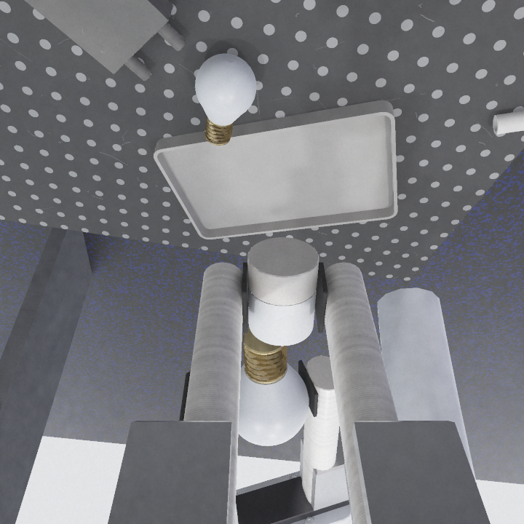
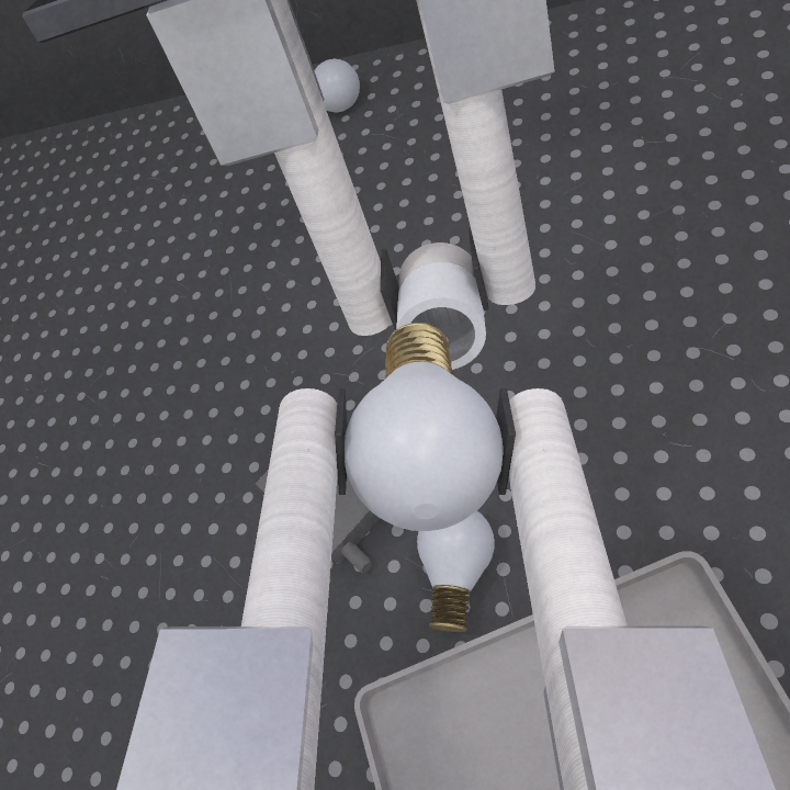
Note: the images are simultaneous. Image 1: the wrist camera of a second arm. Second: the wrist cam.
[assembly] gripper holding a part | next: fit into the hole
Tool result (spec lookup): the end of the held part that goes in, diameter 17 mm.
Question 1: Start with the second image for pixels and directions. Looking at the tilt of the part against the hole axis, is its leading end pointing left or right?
Left
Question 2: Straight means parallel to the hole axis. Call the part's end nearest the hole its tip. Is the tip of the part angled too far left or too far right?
Too far left
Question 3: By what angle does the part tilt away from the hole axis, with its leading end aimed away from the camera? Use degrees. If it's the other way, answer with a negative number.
-1
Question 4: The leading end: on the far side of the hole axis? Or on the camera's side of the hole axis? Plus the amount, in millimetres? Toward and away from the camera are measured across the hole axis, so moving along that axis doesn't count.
0.3 mm to the camera's side
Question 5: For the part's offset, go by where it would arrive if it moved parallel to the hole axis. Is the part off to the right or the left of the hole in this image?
The left
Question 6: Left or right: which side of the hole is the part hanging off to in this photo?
left
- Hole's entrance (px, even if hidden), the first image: (280, 322)
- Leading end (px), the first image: (264, 336)
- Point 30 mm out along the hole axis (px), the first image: (279, 378)
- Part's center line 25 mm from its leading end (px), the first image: (266, 381)
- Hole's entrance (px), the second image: (441, 335)
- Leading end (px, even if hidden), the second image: (417, 347)
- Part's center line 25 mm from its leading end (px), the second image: (420, 411)
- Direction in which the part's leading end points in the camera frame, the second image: [0.00, -0.65, 0.76]
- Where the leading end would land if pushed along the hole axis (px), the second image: (417, 335)
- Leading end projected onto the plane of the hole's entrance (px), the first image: (264, 326)
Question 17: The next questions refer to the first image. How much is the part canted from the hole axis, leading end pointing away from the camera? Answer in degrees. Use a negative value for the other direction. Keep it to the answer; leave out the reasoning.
-1
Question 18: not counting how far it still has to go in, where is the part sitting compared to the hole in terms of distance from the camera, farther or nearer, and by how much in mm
nearer, 2.0 mm
